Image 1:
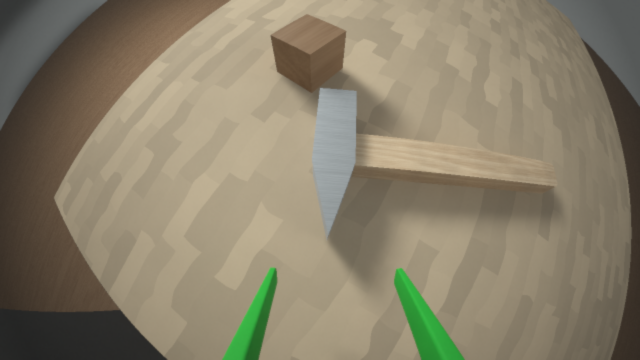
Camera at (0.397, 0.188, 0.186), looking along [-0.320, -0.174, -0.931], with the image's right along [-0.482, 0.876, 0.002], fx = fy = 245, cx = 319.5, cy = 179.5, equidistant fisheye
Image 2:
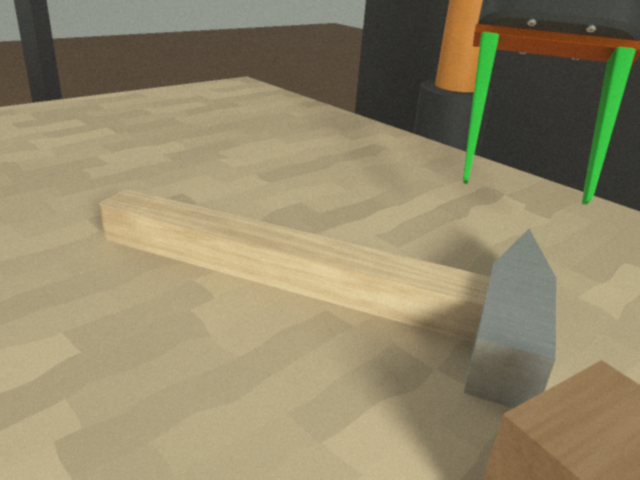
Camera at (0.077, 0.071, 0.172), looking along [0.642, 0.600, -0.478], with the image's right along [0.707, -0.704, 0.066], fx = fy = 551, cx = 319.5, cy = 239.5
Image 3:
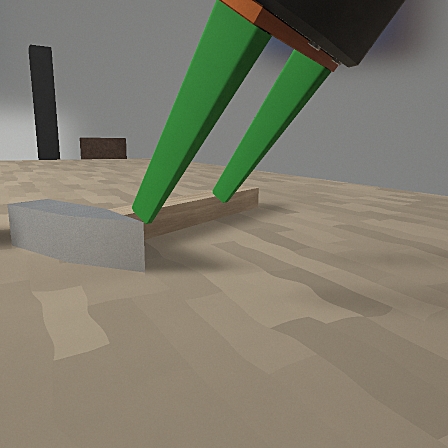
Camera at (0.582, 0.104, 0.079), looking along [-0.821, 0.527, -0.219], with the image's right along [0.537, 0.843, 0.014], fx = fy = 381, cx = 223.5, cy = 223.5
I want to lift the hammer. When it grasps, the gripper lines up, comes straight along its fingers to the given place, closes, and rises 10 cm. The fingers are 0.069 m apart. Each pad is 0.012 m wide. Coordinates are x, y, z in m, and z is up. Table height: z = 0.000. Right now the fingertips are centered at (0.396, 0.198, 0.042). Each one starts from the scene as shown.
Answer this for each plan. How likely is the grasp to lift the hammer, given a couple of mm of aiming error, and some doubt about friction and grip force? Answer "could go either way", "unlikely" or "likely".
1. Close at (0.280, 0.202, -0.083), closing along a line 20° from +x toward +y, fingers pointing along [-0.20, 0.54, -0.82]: unlikely
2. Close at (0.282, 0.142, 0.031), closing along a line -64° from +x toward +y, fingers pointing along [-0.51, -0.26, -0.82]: could go either way
